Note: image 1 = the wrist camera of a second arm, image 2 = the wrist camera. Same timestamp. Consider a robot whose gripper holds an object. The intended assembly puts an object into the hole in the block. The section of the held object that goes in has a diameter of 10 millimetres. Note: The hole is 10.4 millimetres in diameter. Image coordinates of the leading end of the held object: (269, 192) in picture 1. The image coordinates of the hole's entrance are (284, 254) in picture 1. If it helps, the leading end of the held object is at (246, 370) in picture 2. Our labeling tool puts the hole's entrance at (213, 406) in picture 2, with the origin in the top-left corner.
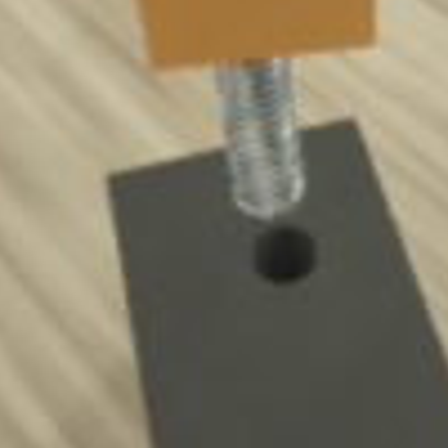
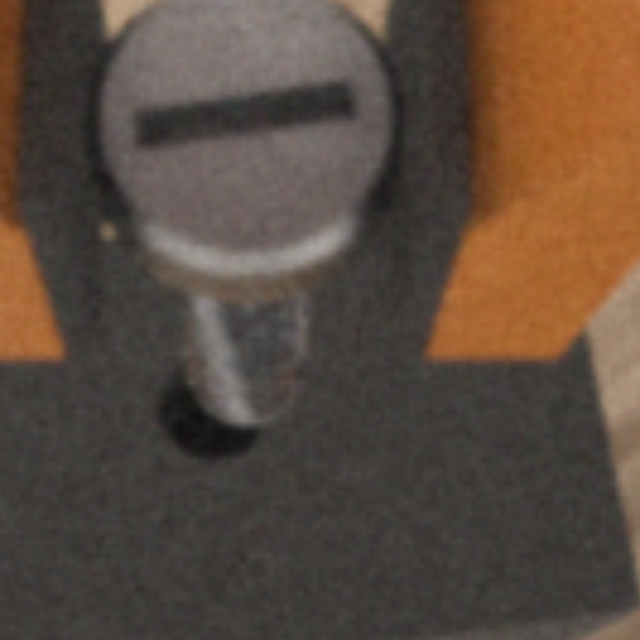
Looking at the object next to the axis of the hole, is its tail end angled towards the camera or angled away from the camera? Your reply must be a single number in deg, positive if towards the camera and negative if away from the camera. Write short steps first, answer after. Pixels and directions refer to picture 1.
If it were straight, the object would be seen about 37° from end-on
It's seen about 42° from end-on
Its tail end leans 42 - 37 = 5° away from the camera, so its tip points towards the camera
Answer: -5

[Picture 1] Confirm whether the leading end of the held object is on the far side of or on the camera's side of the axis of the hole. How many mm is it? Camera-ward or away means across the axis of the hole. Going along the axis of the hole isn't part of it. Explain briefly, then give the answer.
Picture 1: tip at (269, 192), hole at (284, 254)
Picture 2: tip at (246, 370), hole at (213, 406)
Let g be the gap along the axis, d the offset away from picture 1's camera, and s the offset to the right in picture 1
s ≈ -1.1 mm
In picture 1 it looks 8.7 mm out along the axis: 0.56 g + 0.83 d = 8.7
In picture 2 it looks 1.8 mm across the axis (right is positive): -0.95 d - 0.3 s = 1.8
Solving: g = 17.8 mm, d = -1.5 mm
Answer: 1.5 mm to the camera's side
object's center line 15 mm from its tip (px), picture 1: (259, 115)
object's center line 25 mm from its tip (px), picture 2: (245, 290)
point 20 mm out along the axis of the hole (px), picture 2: (229, 352)
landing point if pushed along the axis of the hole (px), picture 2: (230, 416)
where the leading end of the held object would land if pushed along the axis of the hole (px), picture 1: (279, 264)
